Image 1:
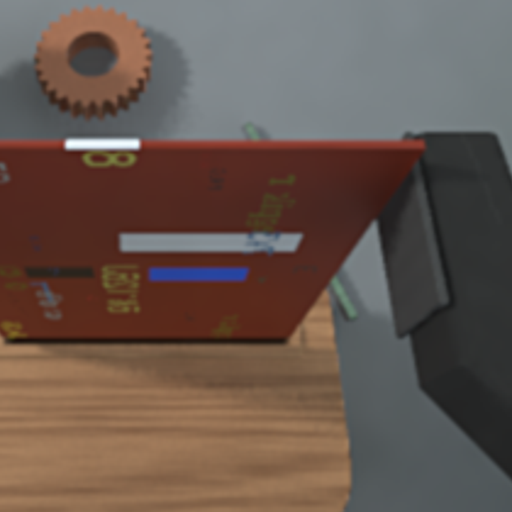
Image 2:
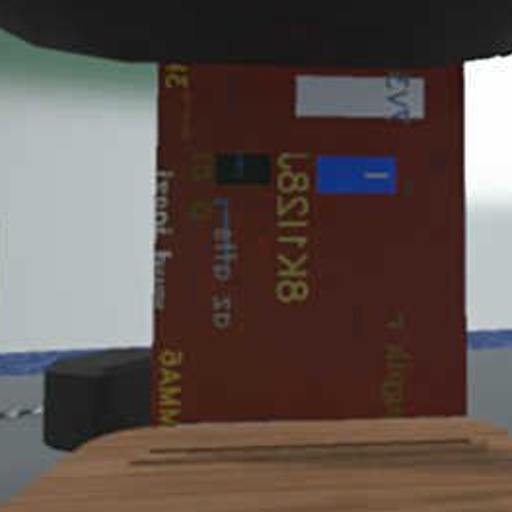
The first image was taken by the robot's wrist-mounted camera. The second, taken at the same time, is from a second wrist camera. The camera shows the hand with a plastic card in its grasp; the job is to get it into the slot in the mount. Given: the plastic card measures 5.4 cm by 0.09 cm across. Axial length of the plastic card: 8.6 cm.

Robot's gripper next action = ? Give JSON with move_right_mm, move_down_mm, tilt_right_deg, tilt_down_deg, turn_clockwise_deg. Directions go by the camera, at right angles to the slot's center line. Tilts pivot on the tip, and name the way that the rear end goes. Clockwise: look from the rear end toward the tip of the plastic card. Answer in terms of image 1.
{"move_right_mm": 0.2, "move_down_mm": -0.3, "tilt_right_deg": 0, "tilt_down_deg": 0, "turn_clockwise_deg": 0}
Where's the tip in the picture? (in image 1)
x=146, y=335
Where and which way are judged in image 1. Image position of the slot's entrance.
x=147, y=338
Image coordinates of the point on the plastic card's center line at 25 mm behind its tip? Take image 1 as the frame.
x=146, y=302
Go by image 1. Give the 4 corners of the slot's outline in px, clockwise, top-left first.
x=6, y=333, x=288, y=333, x=289, y=344, x=5, y=344
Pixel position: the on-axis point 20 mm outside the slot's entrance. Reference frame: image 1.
x=146, y=314
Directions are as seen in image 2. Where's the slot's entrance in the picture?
x=313, y=446
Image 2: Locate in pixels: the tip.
x=312, y=420
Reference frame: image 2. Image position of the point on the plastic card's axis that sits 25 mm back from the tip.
x=313, y=275
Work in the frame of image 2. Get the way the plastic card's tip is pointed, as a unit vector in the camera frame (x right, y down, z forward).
[0.00, 1.00, -0.05]
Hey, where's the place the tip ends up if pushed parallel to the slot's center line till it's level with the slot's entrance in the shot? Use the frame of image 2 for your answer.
x=312, y=446
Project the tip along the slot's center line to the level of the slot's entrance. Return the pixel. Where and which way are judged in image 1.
x=146, y=340
